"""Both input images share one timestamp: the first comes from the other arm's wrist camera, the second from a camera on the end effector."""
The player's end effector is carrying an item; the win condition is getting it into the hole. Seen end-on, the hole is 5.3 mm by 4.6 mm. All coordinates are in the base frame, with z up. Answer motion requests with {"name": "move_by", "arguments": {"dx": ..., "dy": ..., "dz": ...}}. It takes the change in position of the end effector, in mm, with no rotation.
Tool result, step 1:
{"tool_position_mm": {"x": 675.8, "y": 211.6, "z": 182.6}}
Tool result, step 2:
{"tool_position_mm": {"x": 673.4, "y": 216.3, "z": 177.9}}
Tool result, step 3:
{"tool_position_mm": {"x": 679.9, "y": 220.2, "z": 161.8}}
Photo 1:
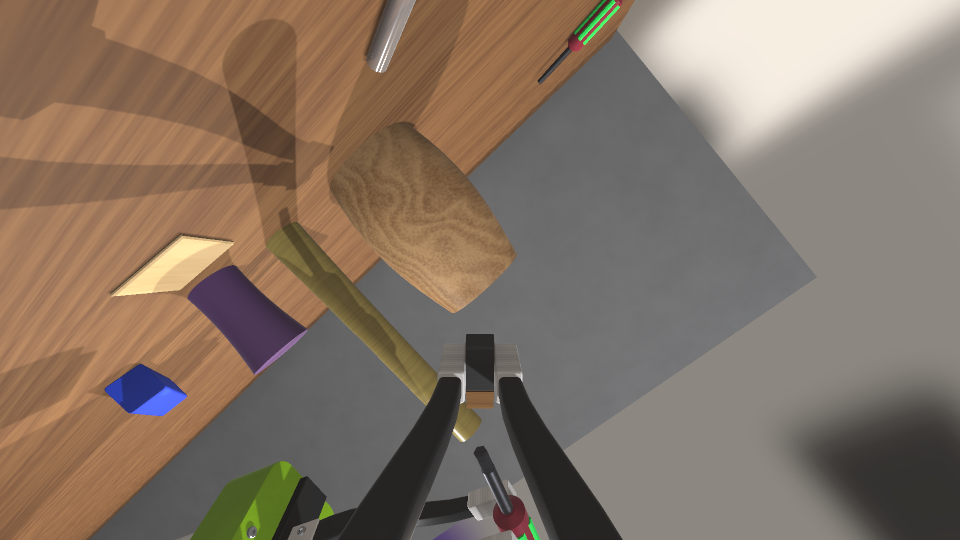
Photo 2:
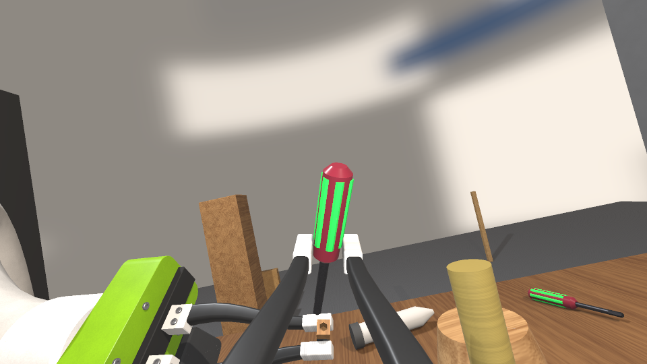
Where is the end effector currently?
{"x": 679.9, "y": 220.2, "z": 161.8}
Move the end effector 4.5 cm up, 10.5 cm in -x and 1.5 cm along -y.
{"name": "move_by", "arguments": {"dx": -105.0, "dy": -15.0, "dz": 45.0}}
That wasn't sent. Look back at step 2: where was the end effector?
{"x": 673.4, "y": 216.3, "z": 177.9}
